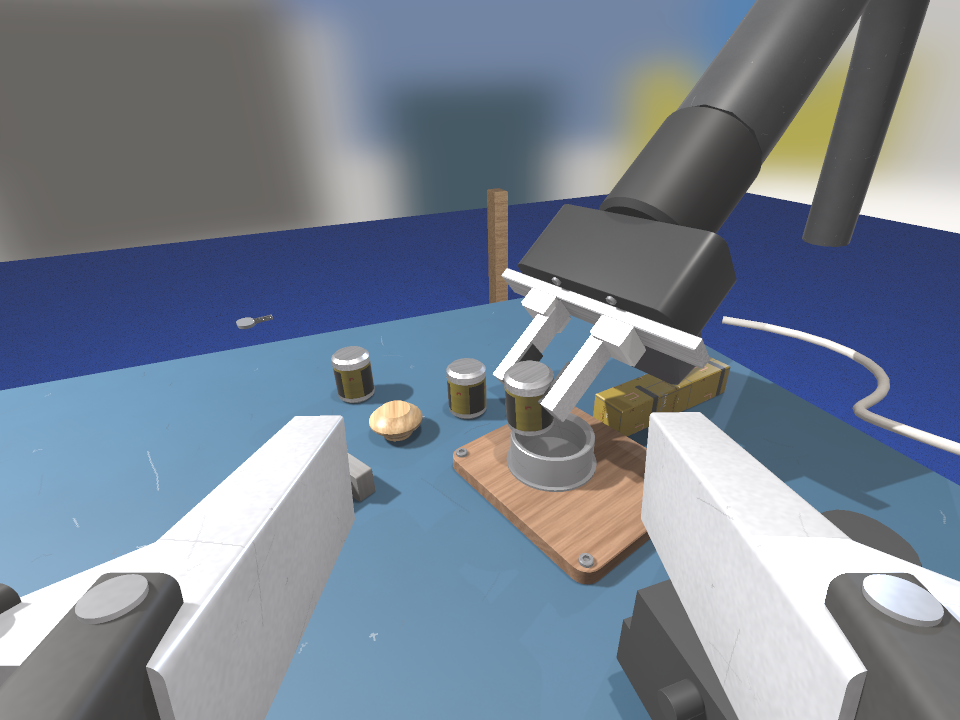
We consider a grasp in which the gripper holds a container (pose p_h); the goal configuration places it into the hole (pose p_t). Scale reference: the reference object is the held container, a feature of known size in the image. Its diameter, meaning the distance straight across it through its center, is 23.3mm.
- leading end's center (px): (530, 423)
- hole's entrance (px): (552, 432)
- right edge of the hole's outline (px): (586, 434)
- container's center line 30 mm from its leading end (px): (528, 373)
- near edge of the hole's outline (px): (552, 454)
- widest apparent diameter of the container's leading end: 39 px
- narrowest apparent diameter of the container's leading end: 24 px
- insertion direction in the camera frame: [0.03, 0.88, 0.48]
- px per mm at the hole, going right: 2.1
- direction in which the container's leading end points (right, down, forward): [0.08, 0.85, 0.52]
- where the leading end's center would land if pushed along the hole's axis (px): (530, 425)
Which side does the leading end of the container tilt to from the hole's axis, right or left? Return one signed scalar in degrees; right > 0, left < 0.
2.6
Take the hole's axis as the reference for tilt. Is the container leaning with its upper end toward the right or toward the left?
Its upper end is leaning toward the left.
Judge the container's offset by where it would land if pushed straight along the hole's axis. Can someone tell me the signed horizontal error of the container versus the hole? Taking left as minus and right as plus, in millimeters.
-11 mm
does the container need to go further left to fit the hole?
no
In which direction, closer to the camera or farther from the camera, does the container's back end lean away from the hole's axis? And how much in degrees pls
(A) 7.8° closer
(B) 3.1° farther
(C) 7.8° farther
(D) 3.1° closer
D
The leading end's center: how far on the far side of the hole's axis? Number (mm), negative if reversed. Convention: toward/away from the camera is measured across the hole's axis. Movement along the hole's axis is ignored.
5
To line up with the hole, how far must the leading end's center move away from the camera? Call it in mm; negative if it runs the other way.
-5
